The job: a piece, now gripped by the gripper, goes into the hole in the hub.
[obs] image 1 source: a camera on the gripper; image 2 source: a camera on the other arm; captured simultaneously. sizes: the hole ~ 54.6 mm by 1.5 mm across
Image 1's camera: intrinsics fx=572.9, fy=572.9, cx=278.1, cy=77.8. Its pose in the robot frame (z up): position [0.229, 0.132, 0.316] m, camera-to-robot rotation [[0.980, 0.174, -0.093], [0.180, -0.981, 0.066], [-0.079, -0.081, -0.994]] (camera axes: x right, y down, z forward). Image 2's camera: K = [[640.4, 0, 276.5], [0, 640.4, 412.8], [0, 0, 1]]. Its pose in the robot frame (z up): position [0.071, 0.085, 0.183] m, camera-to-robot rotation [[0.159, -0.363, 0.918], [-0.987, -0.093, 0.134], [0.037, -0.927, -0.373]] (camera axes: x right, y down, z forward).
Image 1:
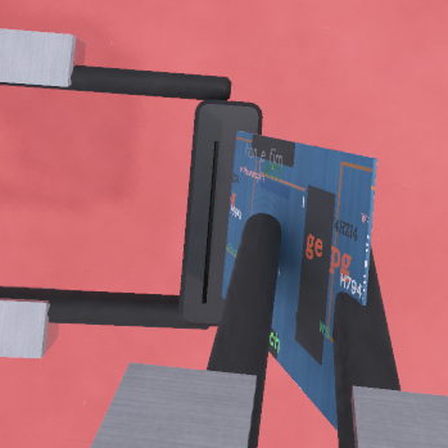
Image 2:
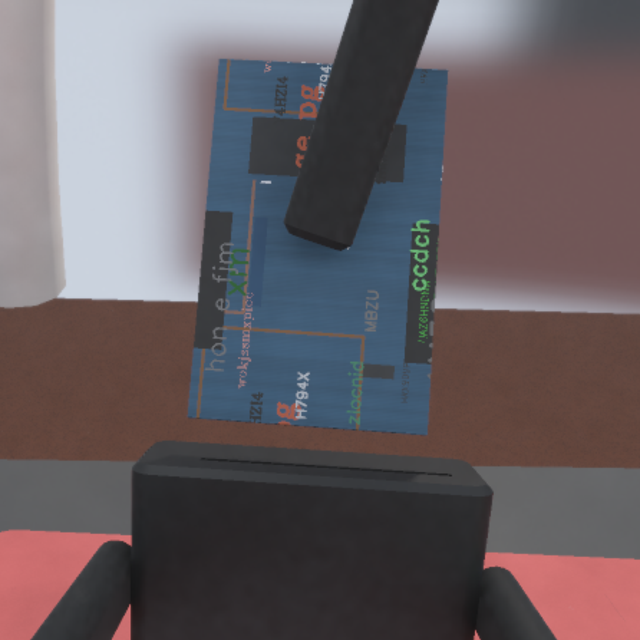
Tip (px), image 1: (230, 212)
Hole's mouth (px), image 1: (210, 221)
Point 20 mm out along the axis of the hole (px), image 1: (208, 234)
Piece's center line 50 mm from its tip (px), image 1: (290, 251)
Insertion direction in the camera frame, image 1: [-0.09, 0.06, 0.99]
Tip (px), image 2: (306, 426)
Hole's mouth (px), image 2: (325, 466)
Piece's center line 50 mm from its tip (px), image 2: (321, 211)
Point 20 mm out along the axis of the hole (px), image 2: (332, 376)
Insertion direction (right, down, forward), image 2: [-0.05, 0.98, 0.21]
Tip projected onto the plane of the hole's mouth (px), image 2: (304, 457)
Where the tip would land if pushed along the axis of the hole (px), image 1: (230, 209)
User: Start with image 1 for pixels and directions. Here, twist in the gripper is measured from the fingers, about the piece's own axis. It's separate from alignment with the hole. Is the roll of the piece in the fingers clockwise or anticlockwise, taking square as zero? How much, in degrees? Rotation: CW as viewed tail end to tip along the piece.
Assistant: 0 degrees
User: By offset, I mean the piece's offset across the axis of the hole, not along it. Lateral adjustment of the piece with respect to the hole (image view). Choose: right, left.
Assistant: Left
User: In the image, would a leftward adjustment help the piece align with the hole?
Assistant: Yes
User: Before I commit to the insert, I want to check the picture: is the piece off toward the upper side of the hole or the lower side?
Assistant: It's off toward the upper side in the picture.
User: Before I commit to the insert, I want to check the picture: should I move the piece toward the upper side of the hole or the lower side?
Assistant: Move it toward the lower side in the picture.
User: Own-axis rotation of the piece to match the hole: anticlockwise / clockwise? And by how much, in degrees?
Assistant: Anticlockwise, 1 degree
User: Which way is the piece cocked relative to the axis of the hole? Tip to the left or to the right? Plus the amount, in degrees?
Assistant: Left, 17 degrees
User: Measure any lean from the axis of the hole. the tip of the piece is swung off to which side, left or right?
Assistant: left
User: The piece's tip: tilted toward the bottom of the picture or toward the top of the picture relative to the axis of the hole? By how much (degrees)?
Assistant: Up, 2 degrees
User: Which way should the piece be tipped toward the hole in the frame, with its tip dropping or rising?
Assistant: dropping
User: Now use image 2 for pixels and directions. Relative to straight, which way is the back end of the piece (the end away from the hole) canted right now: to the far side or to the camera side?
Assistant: Far side
